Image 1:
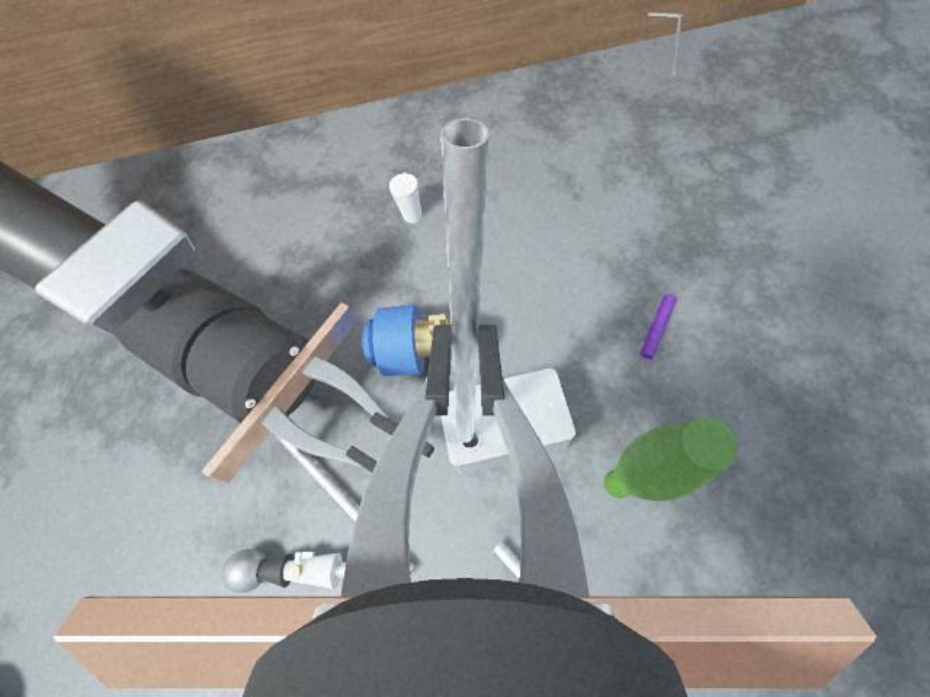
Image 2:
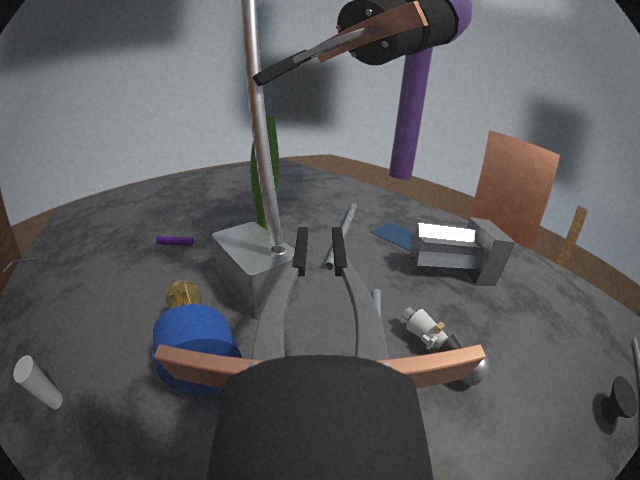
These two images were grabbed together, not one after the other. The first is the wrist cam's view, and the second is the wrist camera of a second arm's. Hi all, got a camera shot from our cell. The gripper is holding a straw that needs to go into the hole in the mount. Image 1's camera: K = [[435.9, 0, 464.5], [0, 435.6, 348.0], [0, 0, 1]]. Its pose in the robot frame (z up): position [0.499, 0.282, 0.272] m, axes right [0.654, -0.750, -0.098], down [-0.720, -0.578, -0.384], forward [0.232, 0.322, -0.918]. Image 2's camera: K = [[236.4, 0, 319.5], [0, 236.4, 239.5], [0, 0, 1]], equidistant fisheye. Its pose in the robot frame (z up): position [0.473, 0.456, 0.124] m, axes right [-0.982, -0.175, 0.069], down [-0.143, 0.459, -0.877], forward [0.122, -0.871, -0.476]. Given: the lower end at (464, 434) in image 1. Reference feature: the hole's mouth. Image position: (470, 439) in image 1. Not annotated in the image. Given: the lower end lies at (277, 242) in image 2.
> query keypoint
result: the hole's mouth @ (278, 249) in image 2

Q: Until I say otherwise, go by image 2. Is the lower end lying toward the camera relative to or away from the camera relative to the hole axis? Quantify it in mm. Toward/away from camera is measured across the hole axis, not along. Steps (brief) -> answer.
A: Lower end at (277, 242), hole at (278, 249)
Gap along the axis ≈ 6.5 mm
Pushed straight in, it lands at (277, 251)
Its miss has a component of 1.9 px toward the camera
Scale that way ≈ 0.77 px/mm
Offset = 1.9 / 0.77 = 2.5 mm
So: Toward, 2.5 mm
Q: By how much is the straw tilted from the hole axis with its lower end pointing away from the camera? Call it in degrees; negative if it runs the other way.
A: -3
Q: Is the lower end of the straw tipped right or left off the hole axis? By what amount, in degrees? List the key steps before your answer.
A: Lower end at (277, 242)
50 mm back along its center line: (264, 166)
If it were straight, that would be at (276, 165)
The difference has a component of 12.6 px left
At about 1.74 px/mm, that's 12.6 / 1.74 = 7.2 mm
Its top leans asin(7.2 / 50) = 8° that way, so its lower end points right
So: Right, 8 deg
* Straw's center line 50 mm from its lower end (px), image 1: (464, 396)
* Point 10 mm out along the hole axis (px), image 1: (468, 435)
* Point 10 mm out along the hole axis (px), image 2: (277, 236)
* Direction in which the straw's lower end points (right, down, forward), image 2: [0.08, 0.89, 0.46]
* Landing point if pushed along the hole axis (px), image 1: (466, 436)
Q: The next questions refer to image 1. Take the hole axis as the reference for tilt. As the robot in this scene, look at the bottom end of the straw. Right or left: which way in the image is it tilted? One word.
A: left
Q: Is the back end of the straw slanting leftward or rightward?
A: It slants rightward.
